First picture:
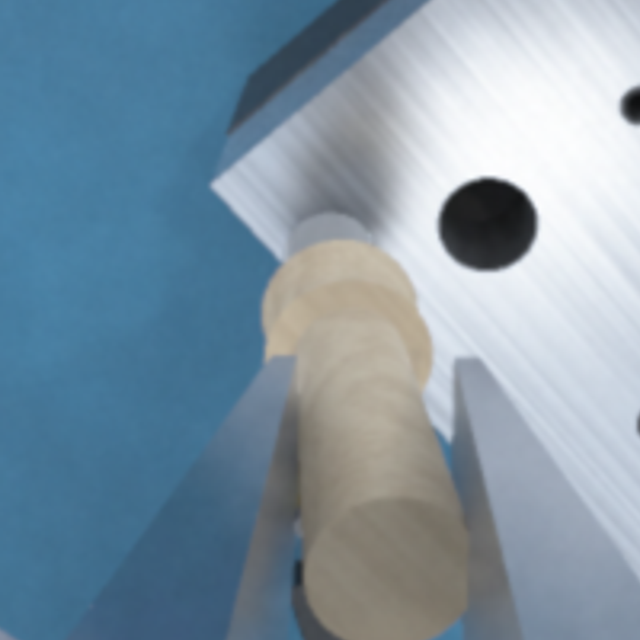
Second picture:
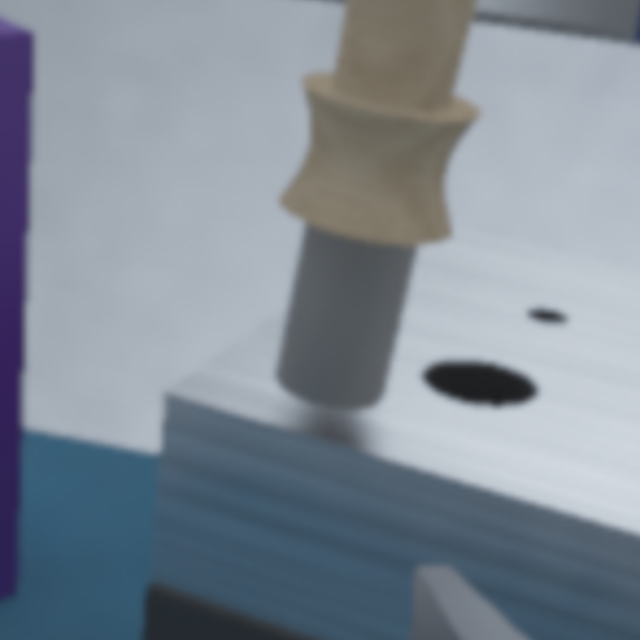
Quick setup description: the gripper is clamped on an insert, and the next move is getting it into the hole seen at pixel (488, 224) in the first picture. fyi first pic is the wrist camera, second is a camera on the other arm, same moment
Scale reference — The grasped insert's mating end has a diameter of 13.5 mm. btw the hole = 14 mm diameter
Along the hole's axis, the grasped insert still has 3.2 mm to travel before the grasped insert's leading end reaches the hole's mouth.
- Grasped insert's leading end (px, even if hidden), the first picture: (329, 255)
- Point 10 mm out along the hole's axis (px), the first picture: (493, 248)
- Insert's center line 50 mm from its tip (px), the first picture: (359, 411)
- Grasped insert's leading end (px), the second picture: (328, 388)
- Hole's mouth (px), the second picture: (479, 382)
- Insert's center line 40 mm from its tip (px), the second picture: (398, 60)
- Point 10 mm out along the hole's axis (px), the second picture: (491, 309)
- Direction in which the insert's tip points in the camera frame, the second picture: [-0.15, 0.91, 0.38]
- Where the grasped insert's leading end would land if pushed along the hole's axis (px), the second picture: (326, 412)
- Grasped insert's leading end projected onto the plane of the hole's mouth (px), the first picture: (329, 247)

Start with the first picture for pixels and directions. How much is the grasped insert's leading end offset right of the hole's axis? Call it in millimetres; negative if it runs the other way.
-23.5

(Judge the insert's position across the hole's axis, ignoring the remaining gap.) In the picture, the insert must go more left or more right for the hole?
More right

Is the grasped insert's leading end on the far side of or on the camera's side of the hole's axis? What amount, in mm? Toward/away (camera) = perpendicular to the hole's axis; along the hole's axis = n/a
Far side, 2.0 mm
